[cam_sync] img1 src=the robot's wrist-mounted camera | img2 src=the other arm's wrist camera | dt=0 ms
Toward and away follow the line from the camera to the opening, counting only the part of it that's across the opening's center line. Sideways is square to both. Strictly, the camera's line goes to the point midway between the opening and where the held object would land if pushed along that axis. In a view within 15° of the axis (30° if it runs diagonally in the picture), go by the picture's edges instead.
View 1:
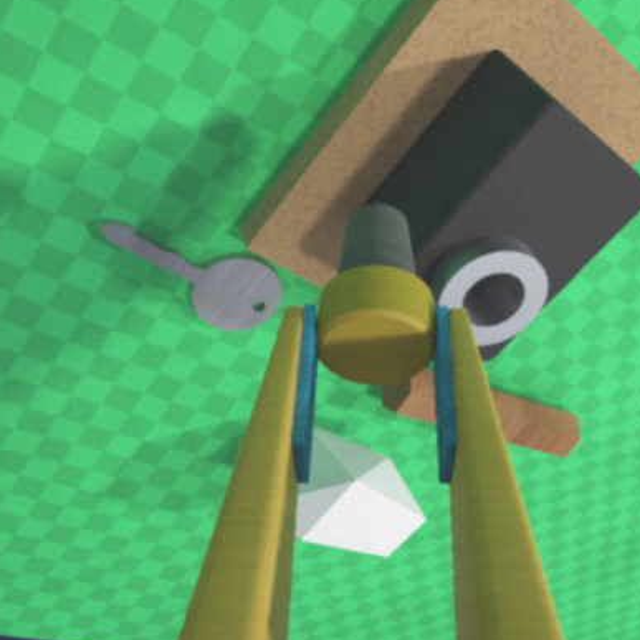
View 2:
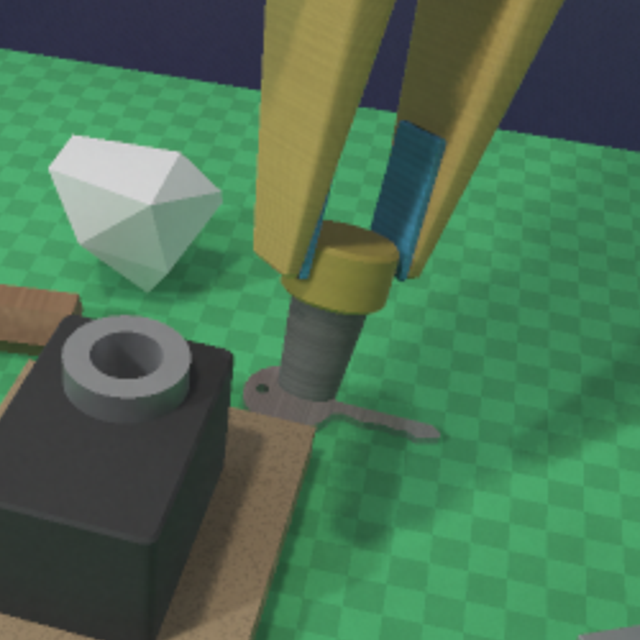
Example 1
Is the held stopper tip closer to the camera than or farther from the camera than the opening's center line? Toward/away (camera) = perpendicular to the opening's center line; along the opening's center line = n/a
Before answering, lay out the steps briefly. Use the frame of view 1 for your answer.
View 1: leading end at [377, 227], opening at [493, 300]
View 2: leading end at [307, 387], opening at [126, 354]
Let g be the gap along the axis, d the offset away from view 1's camera, and s the offset to the right in view 1
s ≈ -15.5 mm
In view 1 it looks -26.4 mm out along the axis: 0.68 g + 0.73 d + 0.04 s = -26.4
In view 2 it looks 39.2 mm across the axis (right is positive): -0.73 d - 0.68 s = 39.2
Solving: g = 4.2 mm, d = -39.3 mm
Answer: Closer
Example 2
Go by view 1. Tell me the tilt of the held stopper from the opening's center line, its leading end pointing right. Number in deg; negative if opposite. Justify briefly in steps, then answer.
Leading end at [377, 227]
30 mm back along its center line: [375, 334]
If it were straight, that would be at [415, 309]
The difference has a component of 47.6 px left
At about 5.33 px/mm, that's 47.6 / 5.33 = 8.9 mm
Its back end leans asin(8.9 / 30) = 17° that way, so its leading end points right
Answer: +17
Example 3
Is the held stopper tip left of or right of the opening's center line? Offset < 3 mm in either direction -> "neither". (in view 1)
Left
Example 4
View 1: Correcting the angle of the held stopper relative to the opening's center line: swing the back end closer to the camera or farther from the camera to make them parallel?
Closer
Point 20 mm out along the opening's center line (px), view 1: [524, 350]
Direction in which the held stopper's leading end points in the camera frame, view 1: [-0.01, -0.75, 0.67]
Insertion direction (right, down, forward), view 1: [-0.25, -0.59, 0.77]
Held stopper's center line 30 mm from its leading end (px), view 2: [341, 258]
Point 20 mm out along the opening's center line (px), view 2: [127, 283]
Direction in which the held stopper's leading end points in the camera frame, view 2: [-0.20, 0.87, 0.46]
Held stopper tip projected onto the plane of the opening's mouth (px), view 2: [304, 402]
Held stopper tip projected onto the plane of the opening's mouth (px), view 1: [372, 217]
